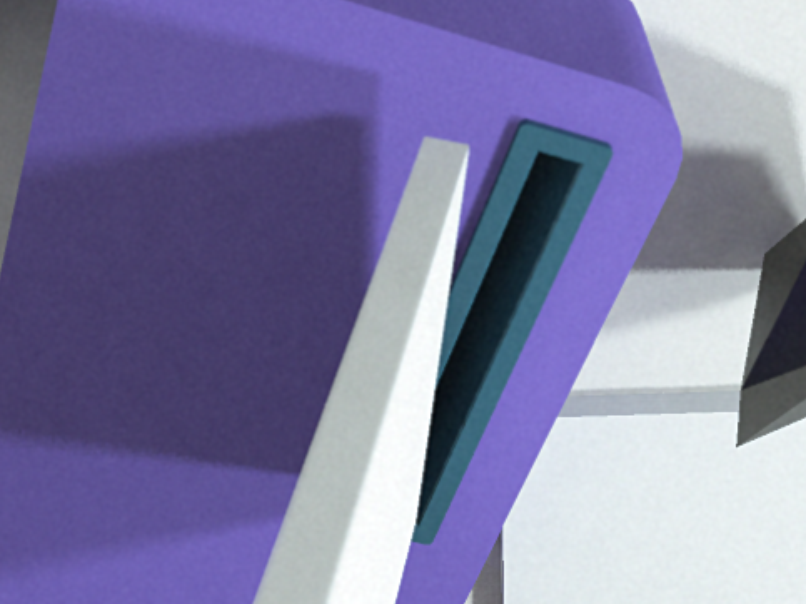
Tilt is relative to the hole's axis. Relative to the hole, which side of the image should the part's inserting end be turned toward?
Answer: Left
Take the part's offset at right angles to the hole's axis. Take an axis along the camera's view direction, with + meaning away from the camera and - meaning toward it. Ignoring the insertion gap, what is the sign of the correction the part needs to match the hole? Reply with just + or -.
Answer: +
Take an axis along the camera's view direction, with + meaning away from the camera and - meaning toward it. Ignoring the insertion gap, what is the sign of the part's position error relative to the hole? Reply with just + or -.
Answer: -
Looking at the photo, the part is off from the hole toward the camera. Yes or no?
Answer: Yes
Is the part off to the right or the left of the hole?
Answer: It's off to the left.
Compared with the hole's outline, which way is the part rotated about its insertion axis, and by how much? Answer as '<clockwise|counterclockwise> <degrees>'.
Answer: counterclockwise 12
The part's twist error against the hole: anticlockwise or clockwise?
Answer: The twist error is anticlockwise.
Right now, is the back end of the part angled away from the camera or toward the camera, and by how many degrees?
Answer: Away from the camera, 3 degrees
